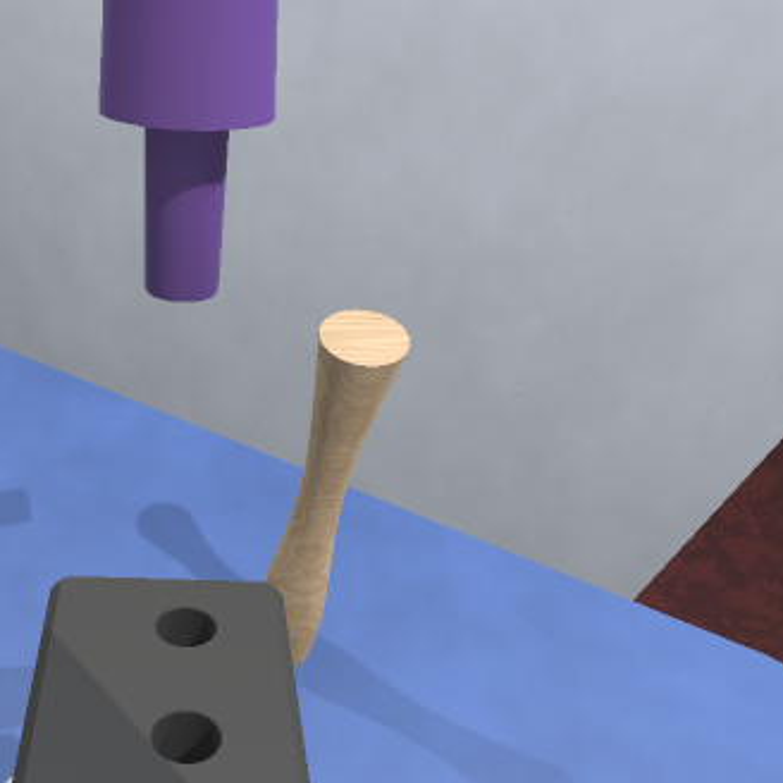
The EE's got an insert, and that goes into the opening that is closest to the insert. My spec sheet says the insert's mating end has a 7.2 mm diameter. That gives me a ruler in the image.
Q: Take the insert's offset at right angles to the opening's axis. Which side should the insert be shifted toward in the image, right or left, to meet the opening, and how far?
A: Right, 2.1 mm
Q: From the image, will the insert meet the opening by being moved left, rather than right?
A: No
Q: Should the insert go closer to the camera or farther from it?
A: Closer
